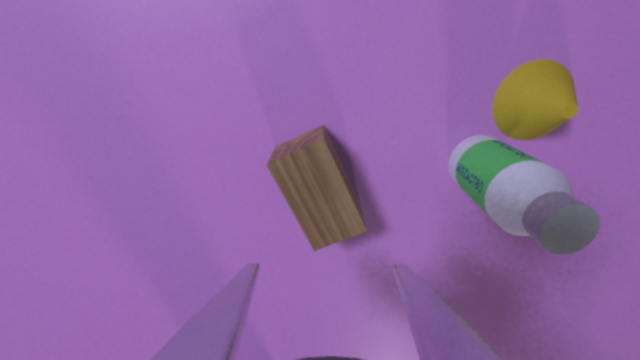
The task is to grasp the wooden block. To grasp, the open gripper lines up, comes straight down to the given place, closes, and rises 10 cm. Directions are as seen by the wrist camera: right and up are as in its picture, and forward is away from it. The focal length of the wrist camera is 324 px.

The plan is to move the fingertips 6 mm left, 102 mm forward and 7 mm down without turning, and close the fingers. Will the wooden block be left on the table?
Yes.

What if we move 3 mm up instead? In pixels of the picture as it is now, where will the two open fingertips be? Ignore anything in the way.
[259, 260] and [393, 261]

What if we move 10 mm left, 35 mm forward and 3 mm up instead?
[253, 244] and [361, 245]

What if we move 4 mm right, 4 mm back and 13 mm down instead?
[267, 297] and [405, 299]

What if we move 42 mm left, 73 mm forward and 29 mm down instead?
[218, 279] and [308, 280]
